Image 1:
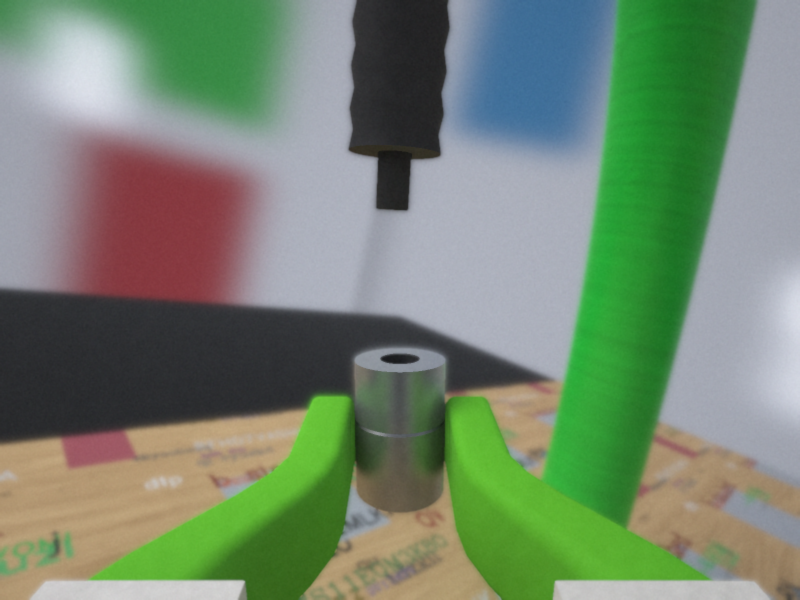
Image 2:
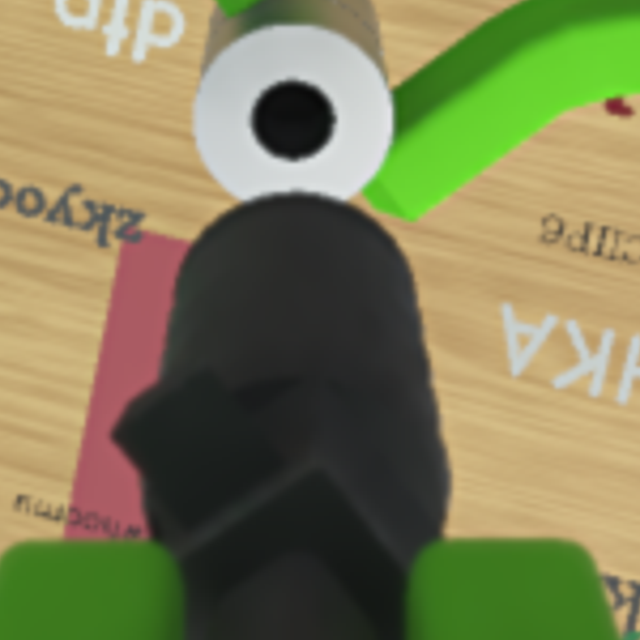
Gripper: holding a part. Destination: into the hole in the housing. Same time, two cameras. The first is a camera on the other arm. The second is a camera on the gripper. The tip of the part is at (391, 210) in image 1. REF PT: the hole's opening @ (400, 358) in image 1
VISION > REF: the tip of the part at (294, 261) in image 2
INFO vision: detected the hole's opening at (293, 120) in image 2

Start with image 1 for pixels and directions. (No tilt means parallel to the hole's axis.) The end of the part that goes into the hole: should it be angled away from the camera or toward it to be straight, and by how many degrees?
Toward the camera, 2.6°

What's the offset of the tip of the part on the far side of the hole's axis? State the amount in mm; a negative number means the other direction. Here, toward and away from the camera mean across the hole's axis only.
0.7

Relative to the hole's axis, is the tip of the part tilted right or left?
Left

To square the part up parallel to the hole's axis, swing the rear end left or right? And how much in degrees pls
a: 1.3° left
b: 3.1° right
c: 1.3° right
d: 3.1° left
d

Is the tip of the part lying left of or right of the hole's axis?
Left

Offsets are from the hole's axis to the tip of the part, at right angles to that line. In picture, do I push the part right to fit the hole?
Yes
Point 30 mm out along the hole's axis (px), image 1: (400, 179)
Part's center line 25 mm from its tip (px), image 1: (400, 46)
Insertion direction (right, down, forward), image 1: [0.00, 0.99, 0.14]
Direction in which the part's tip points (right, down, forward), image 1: [-0.05, 0.98, 0.18]
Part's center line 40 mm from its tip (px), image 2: (295, 544)
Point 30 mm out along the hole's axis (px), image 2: (290, 269)
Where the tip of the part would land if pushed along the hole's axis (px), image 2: (296, 138)
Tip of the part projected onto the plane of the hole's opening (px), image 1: (392, 357)
